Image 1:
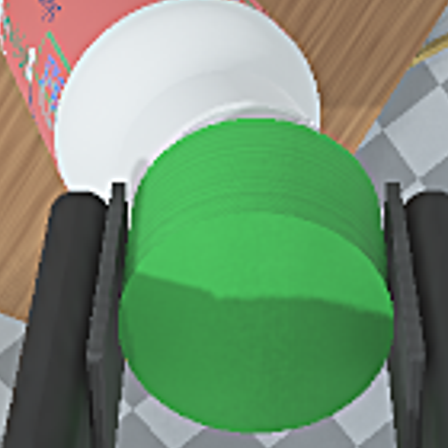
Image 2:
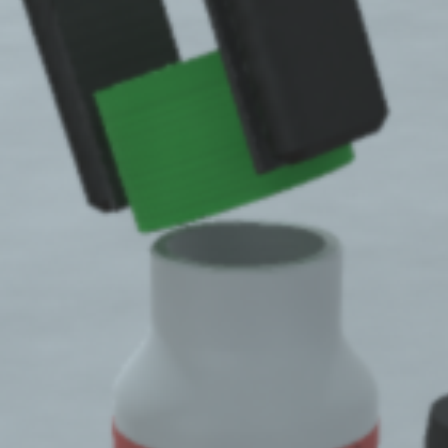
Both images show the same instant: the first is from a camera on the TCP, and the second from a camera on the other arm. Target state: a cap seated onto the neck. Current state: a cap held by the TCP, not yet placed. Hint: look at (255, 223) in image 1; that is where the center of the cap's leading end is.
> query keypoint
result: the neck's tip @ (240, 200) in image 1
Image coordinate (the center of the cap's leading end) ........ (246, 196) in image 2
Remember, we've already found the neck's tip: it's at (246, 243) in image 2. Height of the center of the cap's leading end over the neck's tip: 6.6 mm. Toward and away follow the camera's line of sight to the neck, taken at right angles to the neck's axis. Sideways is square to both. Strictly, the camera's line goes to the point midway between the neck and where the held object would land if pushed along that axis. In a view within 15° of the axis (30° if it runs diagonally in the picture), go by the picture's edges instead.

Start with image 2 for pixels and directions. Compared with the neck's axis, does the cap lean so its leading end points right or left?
right

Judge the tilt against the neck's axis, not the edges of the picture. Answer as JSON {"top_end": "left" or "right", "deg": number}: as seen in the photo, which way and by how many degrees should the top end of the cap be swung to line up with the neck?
{"top_end": "right", "deg": 18}

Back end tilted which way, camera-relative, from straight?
Away from the camera.

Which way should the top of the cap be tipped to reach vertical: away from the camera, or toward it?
toward

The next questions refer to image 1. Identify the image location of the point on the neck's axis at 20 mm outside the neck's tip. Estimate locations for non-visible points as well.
(293, 277)

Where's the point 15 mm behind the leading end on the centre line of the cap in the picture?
(255, 301)

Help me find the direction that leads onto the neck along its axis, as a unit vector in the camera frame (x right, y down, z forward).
[-0.32, -0.28, 0.91]

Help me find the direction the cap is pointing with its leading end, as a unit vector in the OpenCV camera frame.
[0.00, -0.41, 0.91]

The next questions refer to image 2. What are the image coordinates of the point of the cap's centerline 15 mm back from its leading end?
(213, 88)

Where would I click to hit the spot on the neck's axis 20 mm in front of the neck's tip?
(247, 96)

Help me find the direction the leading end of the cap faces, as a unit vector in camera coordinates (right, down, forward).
[0.32, 0.91, 0.27]

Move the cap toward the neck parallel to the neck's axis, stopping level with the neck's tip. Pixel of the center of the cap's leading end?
(246, 243)

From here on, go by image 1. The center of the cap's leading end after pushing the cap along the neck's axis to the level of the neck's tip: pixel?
(239, 199)
